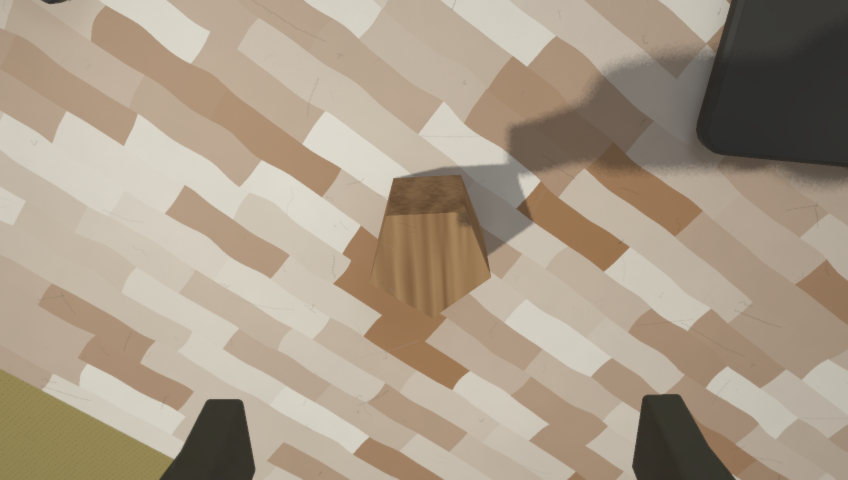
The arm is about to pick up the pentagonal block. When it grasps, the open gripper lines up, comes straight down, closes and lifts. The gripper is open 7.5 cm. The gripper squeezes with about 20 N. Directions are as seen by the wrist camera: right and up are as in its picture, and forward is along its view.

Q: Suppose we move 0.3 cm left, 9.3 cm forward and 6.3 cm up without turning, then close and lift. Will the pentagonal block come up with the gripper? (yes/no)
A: no

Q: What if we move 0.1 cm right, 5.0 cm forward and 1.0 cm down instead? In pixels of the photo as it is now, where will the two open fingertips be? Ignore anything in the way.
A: [304, 414] and [576, 411]

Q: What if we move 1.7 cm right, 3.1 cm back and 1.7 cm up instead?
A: [309, 383] and [832, 377]
